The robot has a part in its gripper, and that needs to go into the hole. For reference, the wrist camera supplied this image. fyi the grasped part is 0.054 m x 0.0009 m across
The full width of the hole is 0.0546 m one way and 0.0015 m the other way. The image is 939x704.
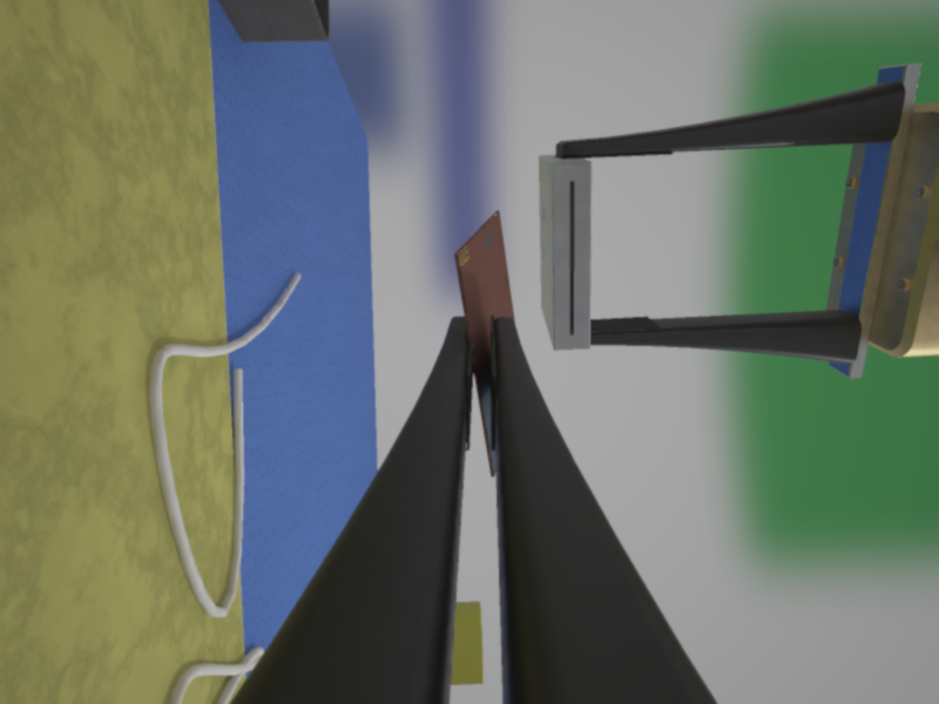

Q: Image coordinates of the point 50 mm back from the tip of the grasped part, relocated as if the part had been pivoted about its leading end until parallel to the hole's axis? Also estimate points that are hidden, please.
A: (515, 331)
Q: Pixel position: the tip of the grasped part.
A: (508, 287)
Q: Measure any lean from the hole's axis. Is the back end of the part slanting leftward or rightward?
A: It slants leftward.
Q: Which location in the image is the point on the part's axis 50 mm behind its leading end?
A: (493, 327)
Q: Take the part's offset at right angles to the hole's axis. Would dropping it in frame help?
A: No
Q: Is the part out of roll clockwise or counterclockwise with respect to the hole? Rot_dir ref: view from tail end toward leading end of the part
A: Counterclockwise
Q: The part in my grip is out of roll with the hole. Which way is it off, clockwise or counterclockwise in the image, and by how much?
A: Counterclockwise, by 6°.
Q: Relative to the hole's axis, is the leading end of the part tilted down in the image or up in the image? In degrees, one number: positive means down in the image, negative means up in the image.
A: 1
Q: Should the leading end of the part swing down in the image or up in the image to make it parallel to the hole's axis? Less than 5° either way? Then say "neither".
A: neither
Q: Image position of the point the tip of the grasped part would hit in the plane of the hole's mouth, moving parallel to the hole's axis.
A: (508, 286)
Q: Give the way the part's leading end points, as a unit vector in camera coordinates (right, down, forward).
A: [0.15, -0.32, 0.94]
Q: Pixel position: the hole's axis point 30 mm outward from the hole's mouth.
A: (584, 282)
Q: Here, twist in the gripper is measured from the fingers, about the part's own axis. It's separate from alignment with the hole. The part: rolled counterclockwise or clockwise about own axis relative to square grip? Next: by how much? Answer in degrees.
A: Counterclockwise, 10°
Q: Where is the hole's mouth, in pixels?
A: (572, 261)
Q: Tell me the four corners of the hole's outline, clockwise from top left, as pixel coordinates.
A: (569, 184), (574, 183), (574, 332), (570, 333)
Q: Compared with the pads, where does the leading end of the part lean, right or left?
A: Right
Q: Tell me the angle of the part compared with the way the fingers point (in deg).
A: 7°
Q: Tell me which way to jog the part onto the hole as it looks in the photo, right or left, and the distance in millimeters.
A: Right, 22.0 millimeters
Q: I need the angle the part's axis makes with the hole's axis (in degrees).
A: 7°
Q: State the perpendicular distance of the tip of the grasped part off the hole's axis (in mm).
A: 23.8 mm
